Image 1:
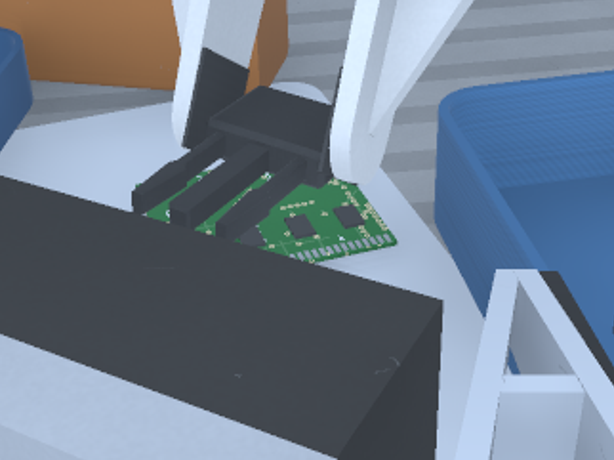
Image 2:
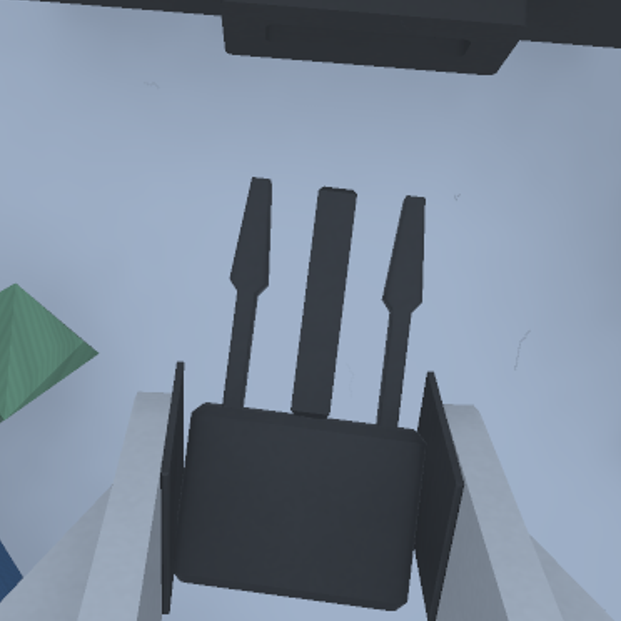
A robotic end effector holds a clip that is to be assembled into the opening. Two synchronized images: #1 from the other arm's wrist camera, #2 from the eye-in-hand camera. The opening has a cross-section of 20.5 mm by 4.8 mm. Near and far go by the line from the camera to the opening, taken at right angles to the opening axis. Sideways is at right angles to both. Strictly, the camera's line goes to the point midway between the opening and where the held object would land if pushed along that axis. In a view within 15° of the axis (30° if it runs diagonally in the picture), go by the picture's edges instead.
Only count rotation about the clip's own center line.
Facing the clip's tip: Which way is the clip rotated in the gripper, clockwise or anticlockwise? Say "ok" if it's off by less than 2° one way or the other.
Clockwise
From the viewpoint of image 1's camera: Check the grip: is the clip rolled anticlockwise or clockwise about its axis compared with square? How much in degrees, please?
5° clockwise
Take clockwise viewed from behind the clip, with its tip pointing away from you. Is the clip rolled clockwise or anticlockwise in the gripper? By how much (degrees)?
5° anticlockwise
